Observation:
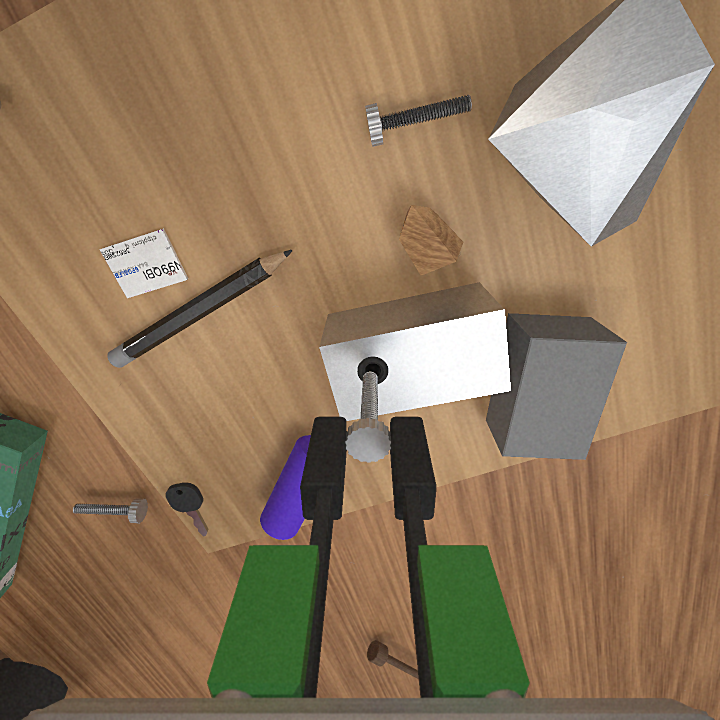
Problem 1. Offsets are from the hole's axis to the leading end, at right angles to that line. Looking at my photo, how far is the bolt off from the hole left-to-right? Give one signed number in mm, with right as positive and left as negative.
-1.1 mm
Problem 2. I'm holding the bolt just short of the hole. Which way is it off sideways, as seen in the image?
Left.
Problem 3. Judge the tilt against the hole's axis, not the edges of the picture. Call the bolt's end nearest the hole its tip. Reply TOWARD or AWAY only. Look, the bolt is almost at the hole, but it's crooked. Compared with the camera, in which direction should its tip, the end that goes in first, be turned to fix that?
AWAY
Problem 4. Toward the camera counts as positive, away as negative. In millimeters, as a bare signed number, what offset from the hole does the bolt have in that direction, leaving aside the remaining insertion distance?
2.0
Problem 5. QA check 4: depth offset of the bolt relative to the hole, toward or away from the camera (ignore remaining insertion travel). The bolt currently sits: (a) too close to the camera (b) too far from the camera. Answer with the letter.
a
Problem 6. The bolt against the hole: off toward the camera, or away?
toward the camera
